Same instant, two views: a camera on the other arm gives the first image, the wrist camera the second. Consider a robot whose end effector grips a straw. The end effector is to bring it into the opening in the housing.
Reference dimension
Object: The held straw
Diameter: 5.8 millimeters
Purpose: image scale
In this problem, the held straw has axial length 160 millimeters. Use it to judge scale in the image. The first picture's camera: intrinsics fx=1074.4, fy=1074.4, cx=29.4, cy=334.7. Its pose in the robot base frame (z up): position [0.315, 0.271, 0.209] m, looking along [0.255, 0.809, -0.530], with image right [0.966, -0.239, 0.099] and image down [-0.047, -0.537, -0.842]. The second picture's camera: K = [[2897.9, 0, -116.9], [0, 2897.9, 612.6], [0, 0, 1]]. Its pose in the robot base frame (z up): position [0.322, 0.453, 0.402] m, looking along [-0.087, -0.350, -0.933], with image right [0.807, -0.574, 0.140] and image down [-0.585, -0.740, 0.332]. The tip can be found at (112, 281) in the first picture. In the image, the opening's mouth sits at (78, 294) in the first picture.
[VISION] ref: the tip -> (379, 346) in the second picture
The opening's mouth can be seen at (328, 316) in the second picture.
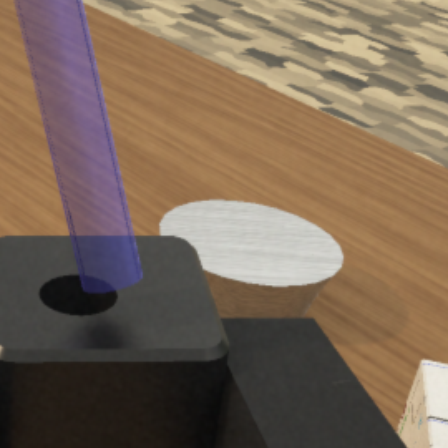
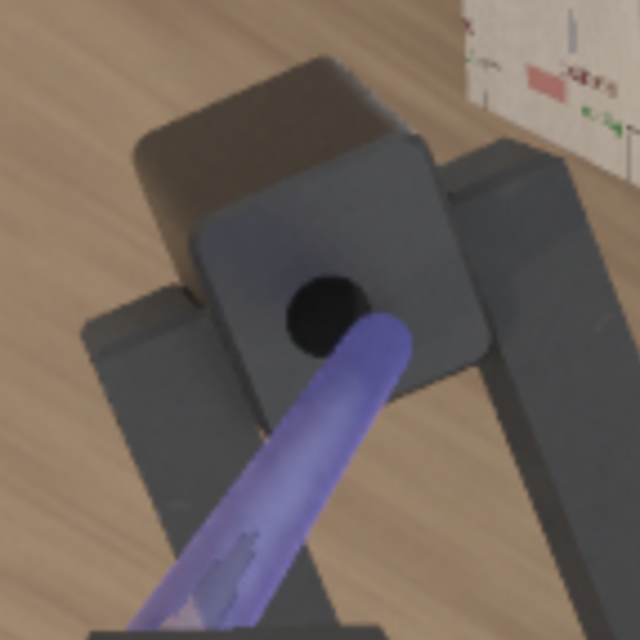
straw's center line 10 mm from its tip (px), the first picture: (89, 180)
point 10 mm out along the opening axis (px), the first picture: (83, 203)
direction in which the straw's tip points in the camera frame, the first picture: [0.24, 0.92, 0.31]
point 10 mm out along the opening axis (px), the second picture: (353, 350)
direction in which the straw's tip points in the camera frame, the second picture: [0.26, -0.24, 0.94]
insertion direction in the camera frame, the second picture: [-0.08, -0.38, 0.92]
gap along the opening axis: 3.4 mm
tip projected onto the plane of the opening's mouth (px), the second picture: (370, 334)
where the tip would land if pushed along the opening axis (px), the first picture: (110, 311)
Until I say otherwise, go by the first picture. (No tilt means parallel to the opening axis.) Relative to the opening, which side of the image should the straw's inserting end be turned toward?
Left
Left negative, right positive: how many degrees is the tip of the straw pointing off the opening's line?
16°
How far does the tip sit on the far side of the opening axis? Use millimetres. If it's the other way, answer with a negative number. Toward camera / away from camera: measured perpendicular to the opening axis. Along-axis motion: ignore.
-2.8
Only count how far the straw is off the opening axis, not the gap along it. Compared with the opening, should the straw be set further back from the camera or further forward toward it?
Further back
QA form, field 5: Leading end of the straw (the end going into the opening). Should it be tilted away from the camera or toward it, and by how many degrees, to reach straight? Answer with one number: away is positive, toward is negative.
14°
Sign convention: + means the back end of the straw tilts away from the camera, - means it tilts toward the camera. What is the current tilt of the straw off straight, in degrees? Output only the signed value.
+14
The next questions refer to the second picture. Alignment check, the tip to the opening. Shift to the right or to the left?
left
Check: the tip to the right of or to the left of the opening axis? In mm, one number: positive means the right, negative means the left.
3.9
